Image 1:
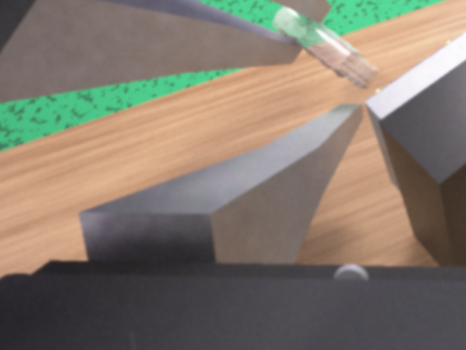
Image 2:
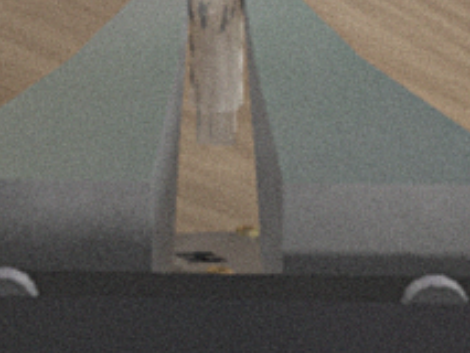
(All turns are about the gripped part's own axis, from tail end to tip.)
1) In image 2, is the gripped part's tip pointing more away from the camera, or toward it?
away
